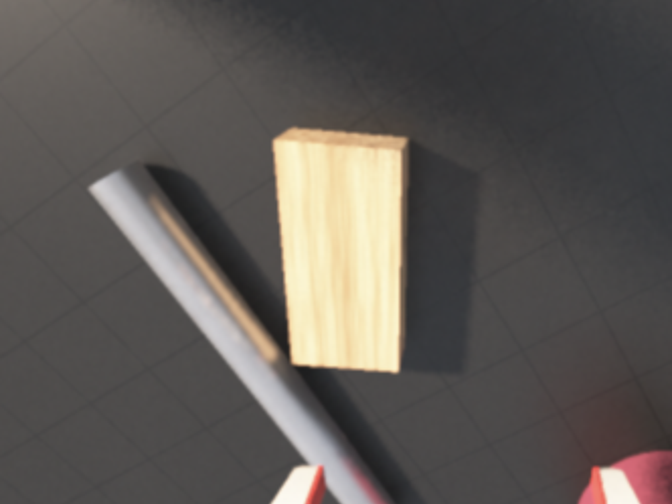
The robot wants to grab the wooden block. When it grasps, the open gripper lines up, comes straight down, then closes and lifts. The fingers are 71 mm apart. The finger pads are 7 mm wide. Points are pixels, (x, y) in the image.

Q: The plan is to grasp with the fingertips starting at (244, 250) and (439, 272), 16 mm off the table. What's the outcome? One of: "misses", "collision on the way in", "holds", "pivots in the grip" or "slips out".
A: holds
